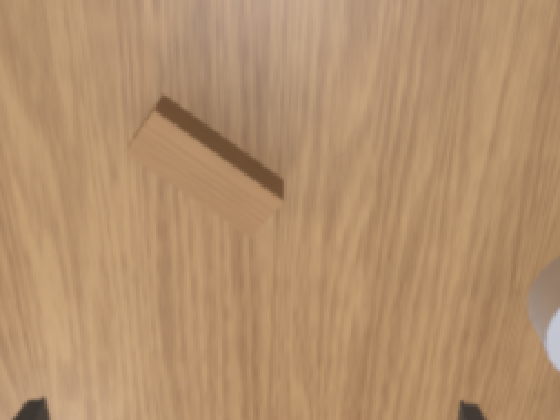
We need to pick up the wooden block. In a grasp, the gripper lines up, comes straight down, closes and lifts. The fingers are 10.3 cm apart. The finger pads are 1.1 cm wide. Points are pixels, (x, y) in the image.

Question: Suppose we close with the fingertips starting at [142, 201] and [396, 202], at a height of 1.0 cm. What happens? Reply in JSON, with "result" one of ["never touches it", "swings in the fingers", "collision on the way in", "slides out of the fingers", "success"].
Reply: {"result": "slides out of the fingers"}
